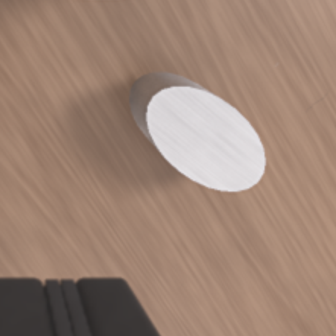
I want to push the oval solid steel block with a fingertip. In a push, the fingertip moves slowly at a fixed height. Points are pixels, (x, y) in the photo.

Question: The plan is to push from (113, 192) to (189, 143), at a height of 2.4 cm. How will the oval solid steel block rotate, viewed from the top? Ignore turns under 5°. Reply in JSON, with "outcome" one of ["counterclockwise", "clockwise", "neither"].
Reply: {"outcome": "neither"}
